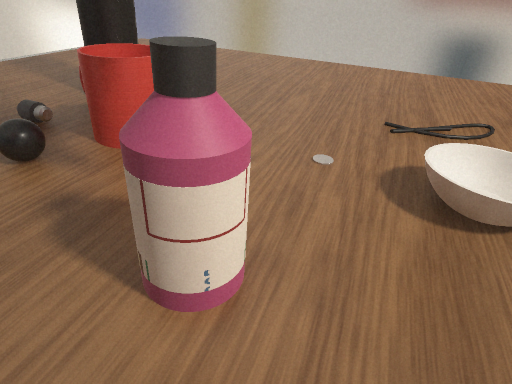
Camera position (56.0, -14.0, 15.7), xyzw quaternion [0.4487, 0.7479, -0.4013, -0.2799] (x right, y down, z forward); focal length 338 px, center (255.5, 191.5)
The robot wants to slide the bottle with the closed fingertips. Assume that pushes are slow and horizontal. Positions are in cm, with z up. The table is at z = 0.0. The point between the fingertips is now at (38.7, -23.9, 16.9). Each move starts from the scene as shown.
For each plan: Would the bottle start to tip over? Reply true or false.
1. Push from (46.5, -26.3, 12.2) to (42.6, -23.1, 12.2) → true
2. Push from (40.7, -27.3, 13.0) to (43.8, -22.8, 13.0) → true
